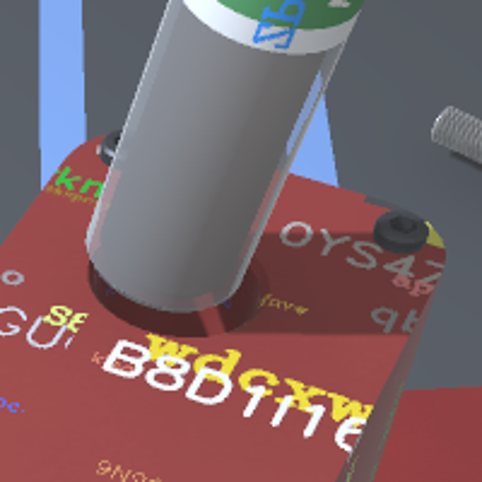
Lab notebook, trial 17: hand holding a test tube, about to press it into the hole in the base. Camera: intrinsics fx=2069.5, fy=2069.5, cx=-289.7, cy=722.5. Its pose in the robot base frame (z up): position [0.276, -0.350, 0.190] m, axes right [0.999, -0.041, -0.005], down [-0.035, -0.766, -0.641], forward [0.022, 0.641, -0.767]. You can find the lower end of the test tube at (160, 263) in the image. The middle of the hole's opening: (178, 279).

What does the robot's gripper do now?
Swing the test tube's rear end 8° left, pivoting on its leading end. Shift the test tube 2 mm right and 1 mm away from the camera. Then push it straight in.
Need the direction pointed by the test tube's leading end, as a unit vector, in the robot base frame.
[-0.14, 0.05, -0.99]
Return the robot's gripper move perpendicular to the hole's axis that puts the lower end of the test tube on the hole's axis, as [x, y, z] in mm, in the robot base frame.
[2.2, 0.4, 0.0]
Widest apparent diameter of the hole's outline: 167 px
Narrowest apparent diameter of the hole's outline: 102 px
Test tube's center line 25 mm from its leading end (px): (245, 50)
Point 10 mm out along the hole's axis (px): (195, 197)
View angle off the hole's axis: 53°
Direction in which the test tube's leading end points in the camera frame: [-0.14, 0.60, 0.79]
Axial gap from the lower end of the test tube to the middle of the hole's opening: 2 mm
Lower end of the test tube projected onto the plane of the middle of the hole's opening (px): (157, 282)
